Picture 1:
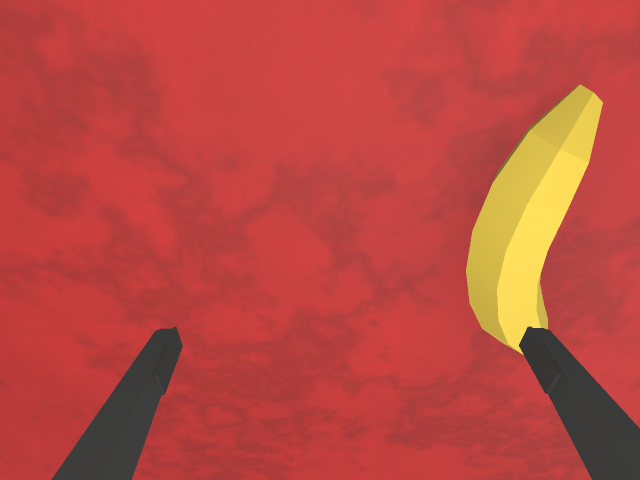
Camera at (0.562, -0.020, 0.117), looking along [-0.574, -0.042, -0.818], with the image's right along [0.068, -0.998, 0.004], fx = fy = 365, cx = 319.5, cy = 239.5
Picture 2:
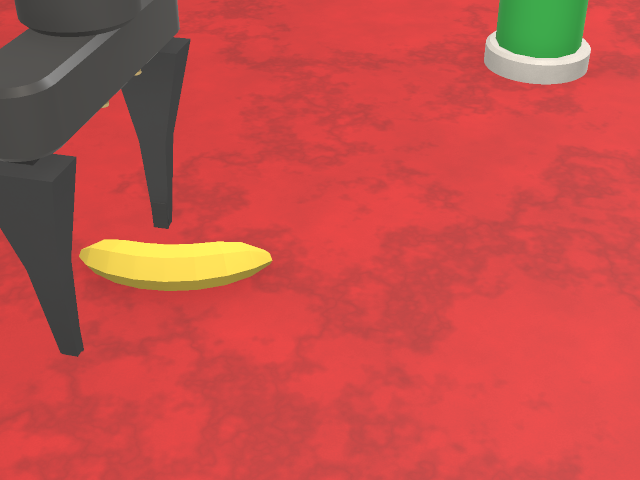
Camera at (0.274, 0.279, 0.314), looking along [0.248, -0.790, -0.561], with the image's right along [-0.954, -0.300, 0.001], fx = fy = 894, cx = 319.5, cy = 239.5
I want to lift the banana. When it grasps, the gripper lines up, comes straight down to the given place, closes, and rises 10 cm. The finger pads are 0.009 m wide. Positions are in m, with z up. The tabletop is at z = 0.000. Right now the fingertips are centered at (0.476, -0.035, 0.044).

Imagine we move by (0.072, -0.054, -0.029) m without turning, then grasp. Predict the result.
The fingers miss it, and close on air.

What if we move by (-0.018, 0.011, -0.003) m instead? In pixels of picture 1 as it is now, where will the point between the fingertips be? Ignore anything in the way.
(312, 364)

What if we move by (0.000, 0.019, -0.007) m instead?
(289, 314)
